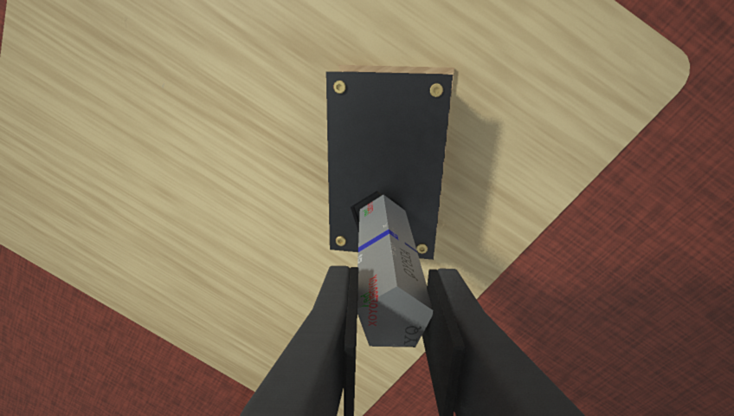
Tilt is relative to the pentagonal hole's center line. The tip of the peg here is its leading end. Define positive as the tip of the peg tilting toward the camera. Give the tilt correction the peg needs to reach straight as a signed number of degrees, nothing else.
3
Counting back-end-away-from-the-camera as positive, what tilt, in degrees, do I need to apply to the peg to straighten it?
3 degrees
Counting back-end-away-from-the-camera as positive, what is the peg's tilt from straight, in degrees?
-3 degrees
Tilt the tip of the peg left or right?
Right
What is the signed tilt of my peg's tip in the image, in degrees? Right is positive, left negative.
-9°
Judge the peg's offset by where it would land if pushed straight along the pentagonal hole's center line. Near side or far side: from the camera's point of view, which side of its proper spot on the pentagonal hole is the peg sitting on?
Near side
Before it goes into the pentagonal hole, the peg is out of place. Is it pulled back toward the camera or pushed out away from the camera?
Pulled back
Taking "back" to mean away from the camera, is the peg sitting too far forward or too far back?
too far forward
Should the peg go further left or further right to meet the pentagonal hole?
left
